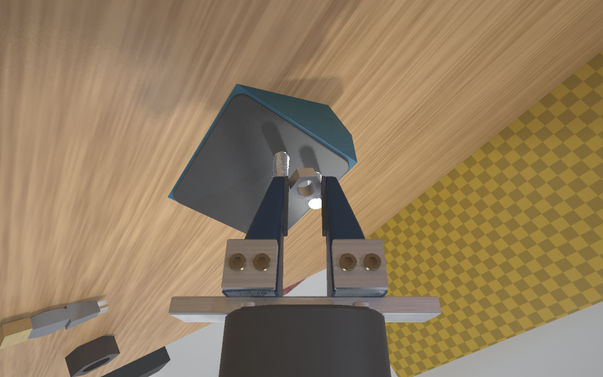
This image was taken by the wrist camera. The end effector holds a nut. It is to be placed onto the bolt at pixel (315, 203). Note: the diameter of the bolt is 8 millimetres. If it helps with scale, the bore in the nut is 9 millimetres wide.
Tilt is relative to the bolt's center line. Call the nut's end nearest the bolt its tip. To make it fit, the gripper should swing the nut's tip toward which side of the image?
Right

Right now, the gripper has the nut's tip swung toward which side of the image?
Left

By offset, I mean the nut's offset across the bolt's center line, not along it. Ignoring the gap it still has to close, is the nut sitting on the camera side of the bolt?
Yes

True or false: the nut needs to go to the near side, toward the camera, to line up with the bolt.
False

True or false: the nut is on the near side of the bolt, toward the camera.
True

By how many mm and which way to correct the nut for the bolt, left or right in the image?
6 mm right

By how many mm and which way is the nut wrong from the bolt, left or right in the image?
6 mm left
